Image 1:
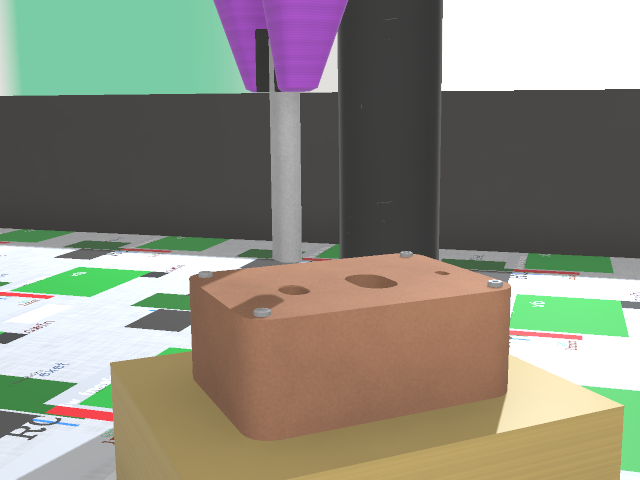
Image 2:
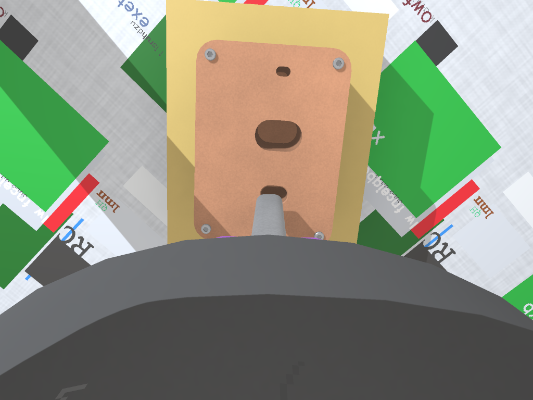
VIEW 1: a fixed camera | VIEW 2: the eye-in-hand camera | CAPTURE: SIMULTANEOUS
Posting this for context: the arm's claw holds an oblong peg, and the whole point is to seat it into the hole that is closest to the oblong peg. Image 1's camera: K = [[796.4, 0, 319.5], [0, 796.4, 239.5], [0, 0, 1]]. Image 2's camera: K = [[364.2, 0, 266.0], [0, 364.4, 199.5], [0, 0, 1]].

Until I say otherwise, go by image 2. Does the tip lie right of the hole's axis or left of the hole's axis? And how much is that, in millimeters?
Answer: 2.0 mm left
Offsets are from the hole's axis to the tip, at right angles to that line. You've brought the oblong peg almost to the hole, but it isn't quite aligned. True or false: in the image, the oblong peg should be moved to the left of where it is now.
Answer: False
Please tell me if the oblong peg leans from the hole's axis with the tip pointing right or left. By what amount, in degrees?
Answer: 0°
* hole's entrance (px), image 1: [293, 289]
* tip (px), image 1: [287, 260]
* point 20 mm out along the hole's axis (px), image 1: [292, 220]
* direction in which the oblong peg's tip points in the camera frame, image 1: [0.01, 0.98, 0.17]
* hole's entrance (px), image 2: [274, 194]
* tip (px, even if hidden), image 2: [269, 201]
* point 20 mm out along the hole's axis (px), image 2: [274, 208]
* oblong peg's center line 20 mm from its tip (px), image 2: [269, 217]
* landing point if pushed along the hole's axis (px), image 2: [269, 196]
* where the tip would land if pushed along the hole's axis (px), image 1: [287, 288]
